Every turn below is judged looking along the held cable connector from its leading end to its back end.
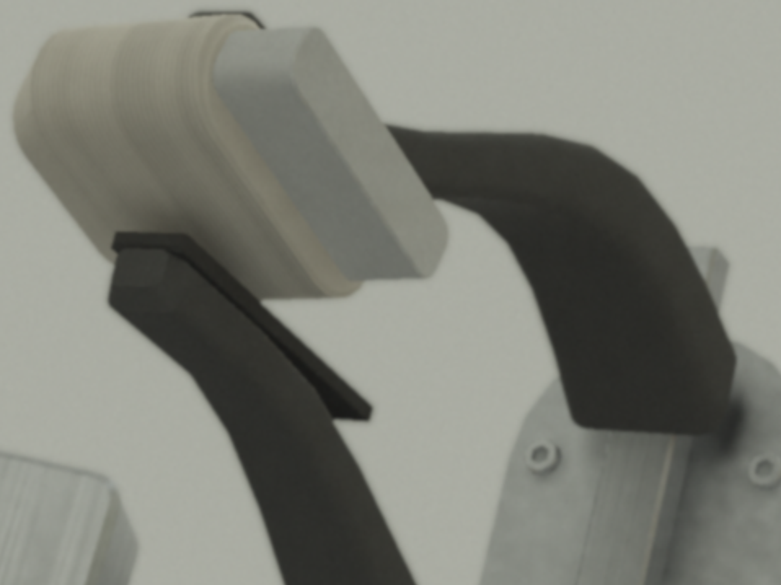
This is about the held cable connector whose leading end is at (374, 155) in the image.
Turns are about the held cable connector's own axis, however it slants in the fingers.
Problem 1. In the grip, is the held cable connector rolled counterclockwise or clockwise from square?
Clockwise

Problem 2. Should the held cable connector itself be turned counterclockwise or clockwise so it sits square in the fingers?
Counterclockwise

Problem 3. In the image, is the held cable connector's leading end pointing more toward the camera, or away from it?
Toward
